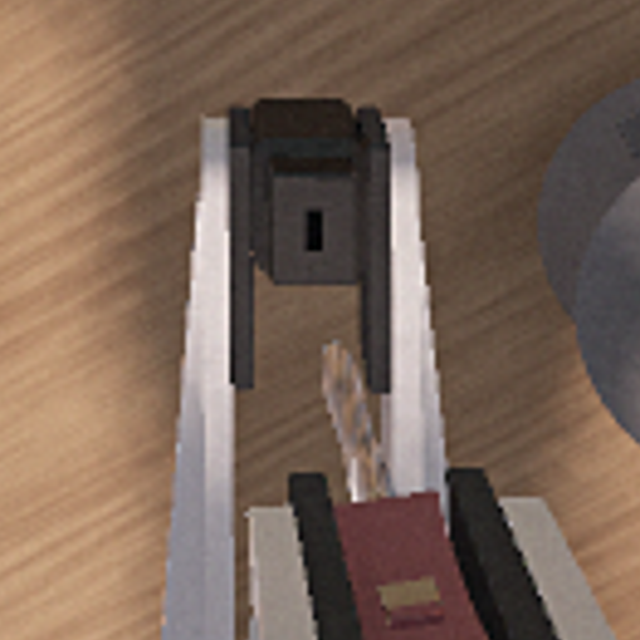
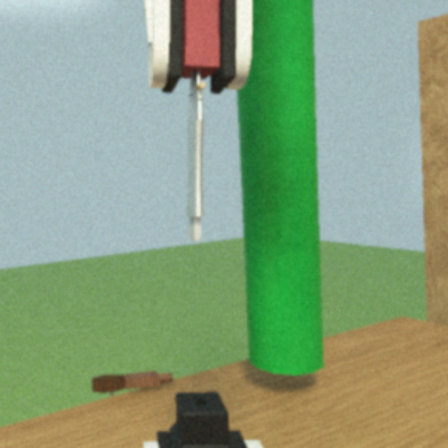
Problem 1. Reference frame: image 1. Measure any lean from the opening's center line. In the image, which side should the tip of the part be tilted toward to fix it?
Right
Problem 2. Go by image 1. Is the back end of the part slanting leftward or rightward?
It slants rightward.
